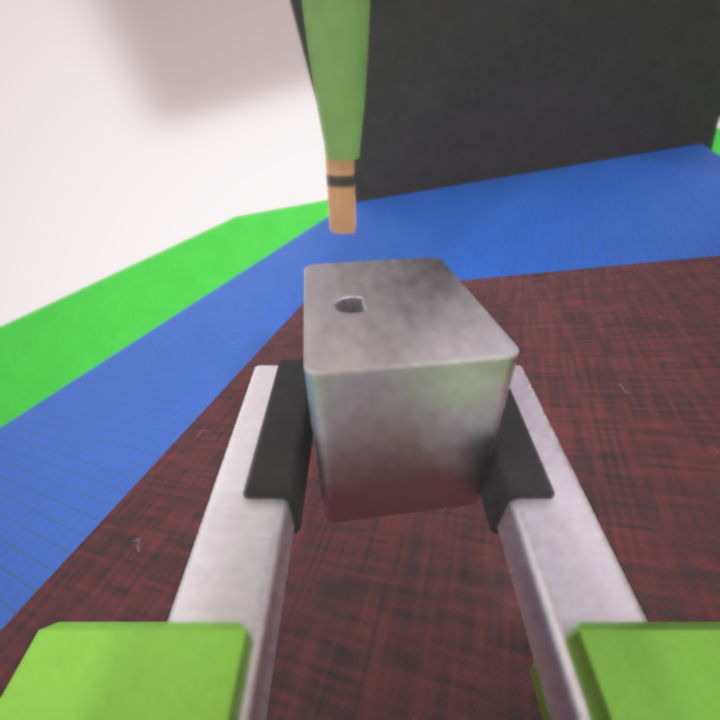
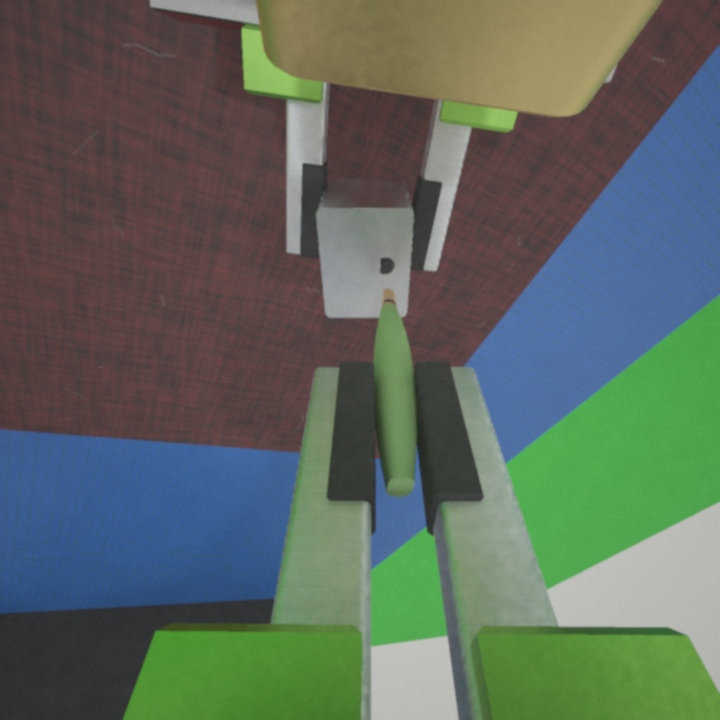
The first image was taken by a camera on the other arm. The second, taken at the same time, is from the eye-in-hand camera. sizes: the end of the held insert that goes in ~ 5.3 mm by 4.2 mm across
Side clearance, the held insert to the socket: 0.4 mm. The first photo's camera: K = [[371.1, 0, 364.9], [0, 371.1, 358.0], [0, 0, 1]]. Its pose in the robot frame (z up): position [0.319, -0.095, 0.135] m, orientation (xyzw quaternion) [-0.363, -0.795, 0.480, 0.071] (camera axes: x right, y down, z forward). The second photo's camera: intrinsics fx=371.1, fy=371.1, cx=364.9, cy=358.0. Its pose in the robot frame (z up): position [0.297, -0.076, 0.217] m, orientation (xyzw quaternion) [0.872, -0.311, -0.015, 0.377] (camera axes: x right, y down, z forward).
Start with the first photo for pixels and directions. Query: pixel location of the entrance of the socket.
(352, 304)
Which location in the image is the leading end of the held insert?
(346, 229)
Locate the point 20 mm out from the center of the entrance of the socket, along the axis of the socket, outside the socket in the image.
(347, 174)
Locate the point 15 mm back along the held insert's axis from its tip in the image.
(341, 119)
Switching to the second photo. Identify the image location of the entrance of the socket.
(385, 266)
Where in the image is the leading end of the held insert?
(386, 295)
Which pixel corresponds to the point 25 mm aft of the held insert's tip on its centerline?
(390, 343)
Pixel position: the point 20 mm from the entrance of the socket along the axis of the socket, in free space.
(387, 297)
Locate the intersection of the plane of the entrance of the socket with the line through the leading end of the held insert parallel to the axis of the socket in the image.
(385, 278)
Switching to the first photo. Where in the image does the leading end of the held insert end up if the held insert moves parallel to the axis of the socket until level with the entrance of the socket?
(348, 293)
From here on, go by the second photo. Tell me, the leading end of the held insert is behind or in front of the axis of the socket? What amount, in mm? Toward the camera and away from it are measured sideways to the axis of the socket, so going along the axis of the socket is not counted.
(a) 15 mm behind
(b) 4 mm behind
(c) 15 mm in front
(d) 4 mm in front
b
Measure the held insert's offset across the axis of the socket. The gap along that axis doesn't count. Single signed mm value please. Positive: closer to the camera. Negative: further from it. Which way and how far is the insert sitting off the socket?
-4
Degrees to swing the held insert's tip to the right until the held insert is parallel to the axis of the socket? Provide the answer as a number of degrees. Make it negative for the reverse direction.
0
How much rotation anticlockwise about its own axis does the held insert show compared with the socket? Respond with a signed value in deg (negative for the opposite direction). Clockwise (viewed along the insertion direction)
-9
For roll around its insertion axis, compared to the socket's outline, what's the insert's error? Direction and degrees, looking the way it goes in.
Clockwise 9°
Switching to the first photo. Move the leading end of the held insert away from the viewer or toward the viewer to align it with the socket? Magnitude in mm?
4 mm toward
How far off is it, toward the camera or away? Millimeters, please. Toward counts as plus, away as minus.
-4 mm
